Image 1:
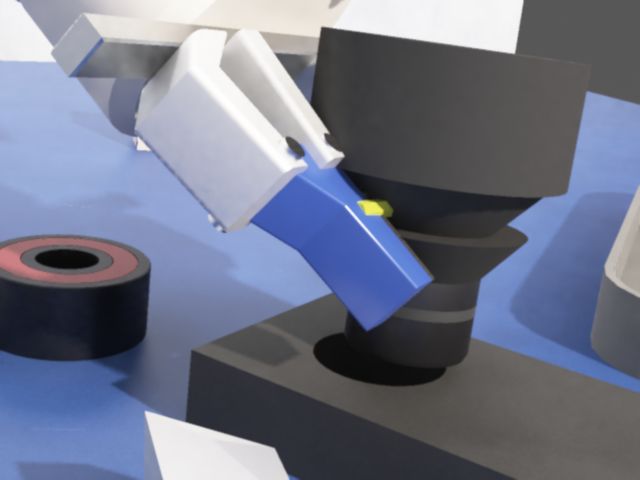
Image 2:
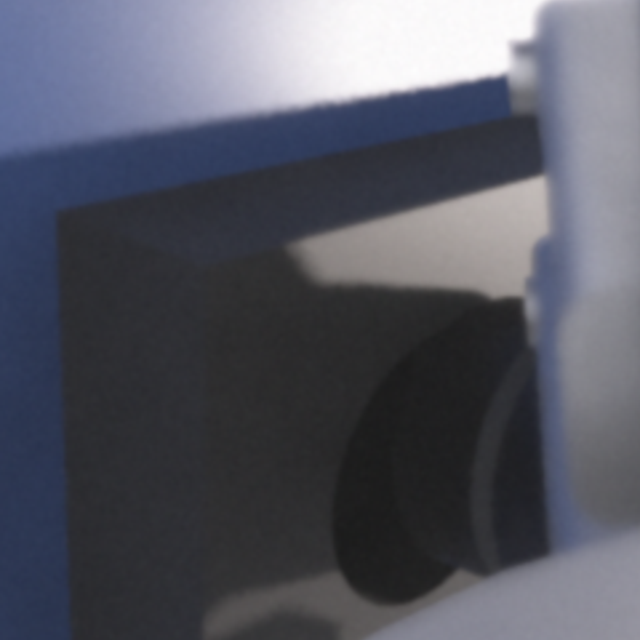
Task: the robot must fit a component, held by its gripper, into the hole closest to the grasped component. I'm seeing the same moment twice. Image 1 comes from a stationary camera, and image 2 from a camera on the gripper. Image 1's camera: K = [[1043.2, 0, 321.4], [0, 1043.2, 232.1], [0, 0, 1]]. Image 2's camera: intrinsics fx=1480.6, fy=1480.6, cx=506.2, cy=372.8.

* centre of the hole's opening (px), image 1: (379, 357)
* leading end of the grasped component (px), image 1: (405, 346)
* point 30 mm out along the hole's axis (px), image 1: (399, 215)
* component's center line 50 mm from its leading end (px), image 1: (445, 102)
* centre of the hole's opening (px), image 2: (434, 467)
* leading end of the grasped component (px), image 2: (481, 428)
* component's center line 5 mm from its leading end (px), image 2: (524, 441)
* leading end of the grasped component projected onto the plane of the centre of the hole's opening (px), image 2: (461, 420)
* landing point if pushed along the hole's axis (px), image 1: (403, 357)

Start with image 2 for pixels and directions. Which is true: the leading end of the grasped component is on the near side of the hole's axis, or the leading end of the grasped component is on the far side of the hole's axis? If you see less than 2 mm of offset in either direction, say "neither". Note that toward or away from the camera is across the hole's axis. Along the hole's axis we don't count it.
neither

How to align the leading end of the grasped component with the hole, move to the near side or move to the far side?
near side

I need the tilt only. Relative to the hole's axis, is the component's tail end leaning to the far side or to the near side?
near side

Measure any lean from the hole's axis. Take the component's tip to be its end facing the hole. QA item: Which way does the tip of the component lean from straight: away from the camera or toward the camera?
The tip leans 4° away from the camera.
